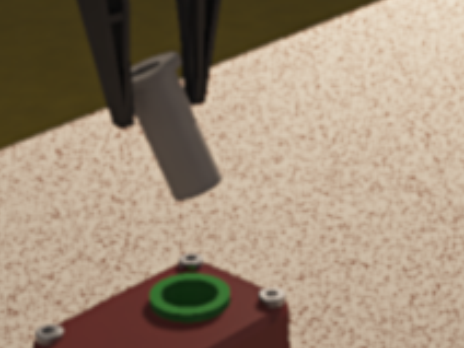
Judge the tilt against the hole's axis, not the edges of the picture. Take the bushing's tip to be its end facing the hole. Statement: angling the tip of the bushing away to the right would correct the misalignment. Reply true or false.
false
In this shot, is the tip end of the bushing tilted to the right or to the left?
It's tilted to the right.
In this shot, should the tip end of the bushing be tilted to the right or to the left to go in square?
It should be tilted to the left.
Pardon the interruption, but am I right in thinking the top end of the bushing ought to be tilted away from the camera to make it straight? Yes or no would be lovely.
No
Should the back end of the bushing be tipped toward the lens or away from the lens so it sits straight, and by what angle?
Toward the lens, 7°
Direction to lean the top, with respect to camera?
Toward the camera.
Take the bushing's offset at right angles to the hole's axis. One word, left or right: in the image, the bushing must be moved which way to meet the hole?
left
